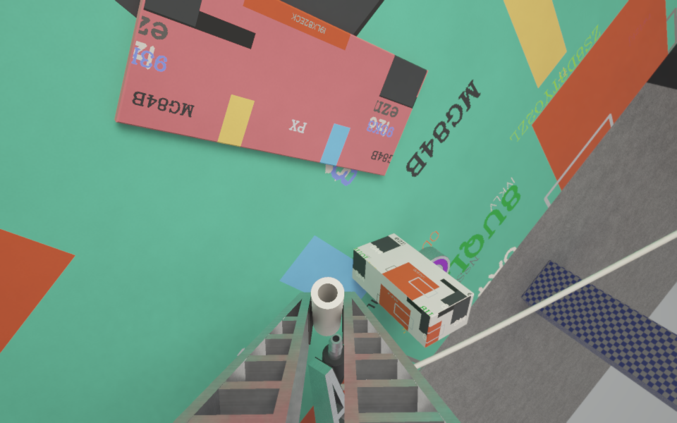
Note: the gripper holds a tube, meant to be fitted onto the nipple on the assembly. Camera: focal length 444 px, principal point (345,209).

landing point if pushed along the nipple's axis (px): (325,343)
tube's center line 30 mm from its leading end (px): (327,299)
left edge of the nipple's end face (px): (330,338)
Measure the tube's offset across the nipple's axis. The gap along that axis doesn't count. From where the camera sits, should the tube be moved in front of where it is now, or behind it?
behind
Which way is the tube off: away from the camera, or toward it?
toward
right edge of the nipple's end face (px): (341,339)
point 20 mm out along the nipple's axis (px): (338,317)
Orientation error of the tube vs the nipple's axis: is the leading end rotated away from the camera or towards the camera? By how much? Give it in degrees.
away, 12°
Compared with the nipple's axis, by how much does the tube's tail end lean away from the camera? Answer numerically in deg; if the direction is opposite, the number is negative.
-12
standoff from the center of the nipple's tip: 20.2 mm
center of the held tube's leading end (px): (326,322)
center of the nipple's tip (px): (336,338)
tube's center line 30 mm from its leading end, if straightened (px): (329,283)
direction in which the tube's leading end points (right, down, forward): [-0.04, 0.51, 0.86]
